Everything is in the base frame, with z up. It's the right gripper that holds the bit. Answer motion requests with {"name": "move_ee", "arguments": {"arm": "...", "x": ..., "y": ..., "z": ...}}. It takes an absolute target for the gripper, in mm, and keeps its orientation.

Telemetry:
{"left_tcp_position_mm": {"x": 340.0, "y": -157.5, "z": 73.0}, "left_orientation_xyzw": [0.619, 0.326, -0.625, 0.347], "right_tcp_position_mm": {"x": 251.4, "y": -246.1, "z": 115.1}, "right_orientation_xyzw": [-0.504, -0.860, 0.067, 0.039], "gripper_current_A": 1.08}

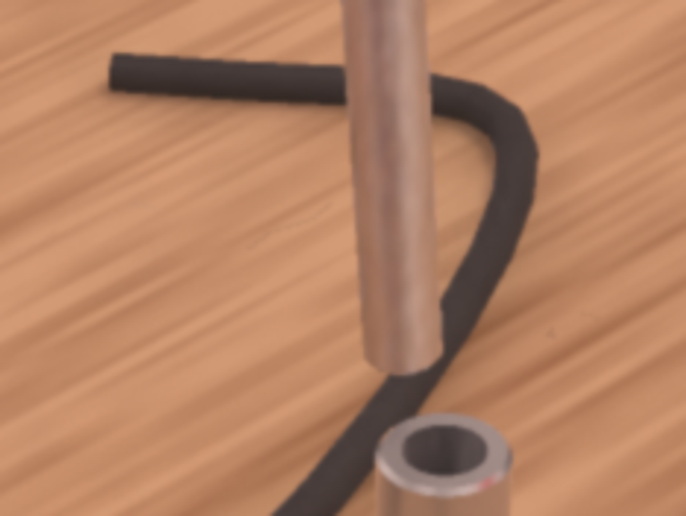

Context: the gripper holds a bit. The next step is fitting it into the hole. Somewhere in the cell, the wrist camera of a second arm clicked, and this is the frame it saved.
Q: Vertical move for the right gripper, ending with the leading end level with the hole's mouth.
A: {"name": "move_ee", "arguments": {"arm": "right", "x": 251.4, "y": -246.1, "z": 108.9}}
